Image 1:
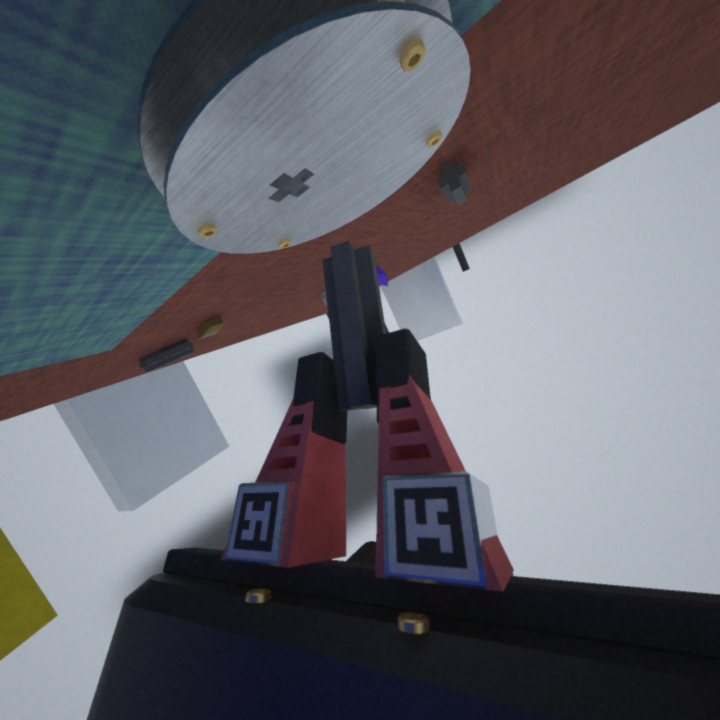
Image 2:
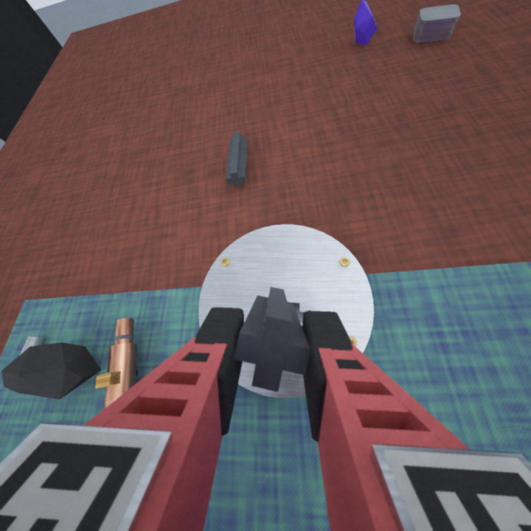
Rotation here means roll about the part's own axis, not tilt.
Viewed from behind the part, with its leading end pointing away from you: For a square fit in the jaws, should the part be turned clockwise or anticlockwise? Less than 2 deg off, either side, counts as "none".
anticlockwise
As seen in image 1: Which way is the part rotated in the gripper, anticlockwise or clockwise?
clockwise
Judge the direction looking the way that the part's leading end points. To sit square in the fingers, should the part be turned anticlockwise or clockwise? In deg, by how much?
10 deg anticlockwise
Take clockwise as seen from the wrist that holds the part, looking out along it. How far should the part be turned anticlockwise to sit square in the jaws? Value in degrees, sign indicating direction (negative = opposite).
10
